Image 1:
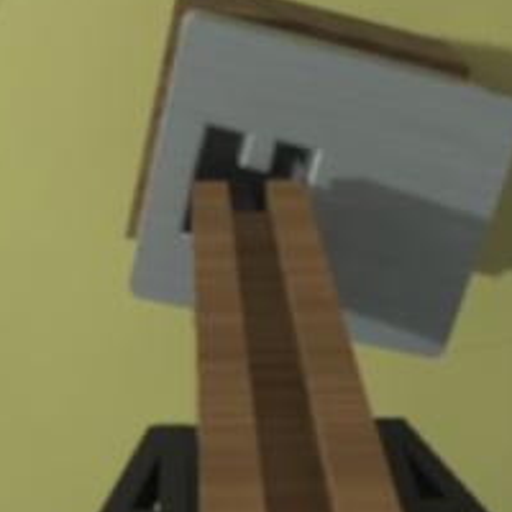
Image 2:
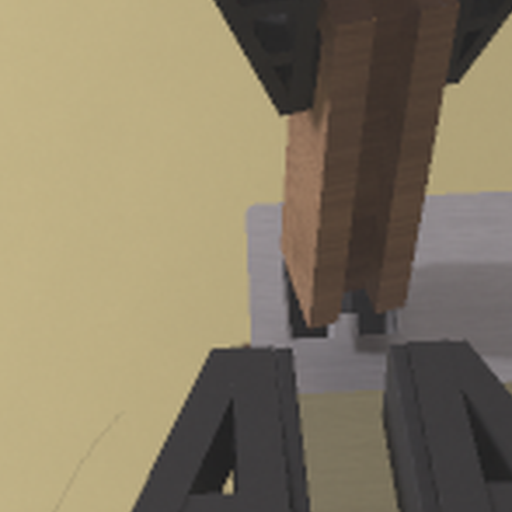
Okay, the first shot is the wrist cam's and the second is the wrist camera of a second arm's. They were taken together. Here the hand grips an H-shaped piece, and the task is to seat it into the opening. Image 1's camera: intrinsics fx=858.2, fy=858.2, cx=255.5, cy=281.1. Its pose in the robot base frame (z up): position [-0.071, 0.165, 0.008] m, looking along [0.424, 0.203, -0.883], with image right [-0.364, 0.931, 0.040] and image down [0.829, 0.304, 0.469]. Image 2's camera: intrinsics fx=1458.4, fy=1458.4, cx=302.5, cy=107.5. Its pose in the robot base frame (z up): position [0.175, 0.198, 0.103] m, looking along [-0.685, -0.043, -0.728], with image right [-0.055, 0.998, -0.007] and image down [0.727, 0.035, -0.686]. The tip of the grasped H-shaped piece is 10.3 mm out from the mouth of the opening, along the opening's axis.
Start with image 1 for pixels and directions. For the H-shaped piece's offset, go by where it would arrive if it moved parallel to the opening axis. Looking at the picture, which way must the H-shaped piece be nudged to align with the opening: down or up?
Up

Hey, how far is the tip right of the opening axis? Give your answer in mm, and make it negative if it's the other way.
-1.3

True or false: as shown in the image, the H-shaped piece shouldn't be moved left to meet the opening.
True

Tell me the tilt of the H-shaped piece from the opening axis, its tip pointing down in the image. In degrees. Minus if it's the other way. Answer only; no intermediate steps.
-12

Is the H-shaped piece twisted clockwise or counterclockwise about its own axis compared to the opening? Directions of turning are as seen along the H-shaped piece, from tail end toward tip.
Counterclockwise

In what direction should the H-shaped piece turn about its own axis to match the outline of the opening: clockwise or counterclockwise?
Clockwise
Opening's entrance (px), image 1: [249, 193]
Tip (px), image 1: [246, 230]
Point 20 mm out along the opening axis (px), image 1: [256, 219]
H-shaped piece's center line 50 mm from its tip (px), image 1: [269, 392]
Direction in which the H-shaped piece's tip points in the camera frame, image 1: [-0.08, -0.52, 0.85]
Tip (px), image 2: [342, 276]
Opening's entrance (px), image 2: [340, 294]
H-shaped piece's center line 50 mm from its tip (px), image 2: [360, 122]
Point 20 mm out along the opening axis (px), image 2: [340, 226]
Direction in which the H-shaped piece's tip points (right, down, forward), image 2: [-0.05, 0.65, 0.75]
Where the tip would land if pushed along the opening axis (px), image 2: [342, 311]
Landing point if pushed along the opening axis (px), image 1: [242, 216]

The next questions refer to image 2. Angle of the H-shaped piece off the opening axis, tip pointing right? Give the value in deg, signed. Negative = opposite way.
-4

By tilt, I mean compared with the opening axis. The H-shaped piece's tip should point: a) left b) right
b
